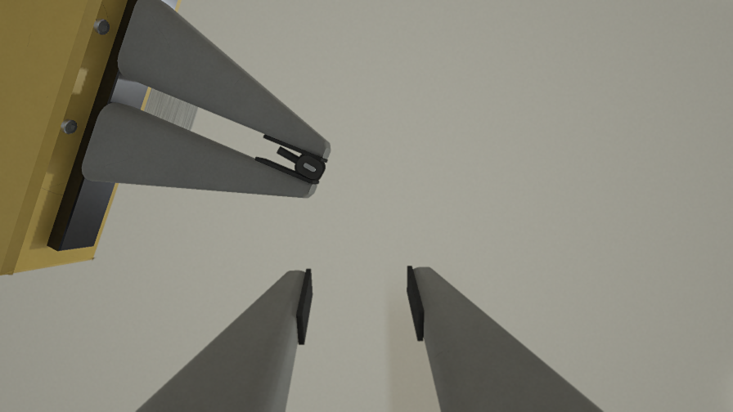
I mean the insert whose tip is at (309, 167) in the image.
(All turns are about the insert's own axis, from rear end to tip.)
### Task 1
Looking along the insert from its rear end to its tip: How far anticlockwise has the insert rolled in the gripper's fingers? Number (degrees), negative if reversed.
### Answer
8
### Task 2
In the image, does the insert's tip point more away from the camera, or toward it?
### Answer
Toward
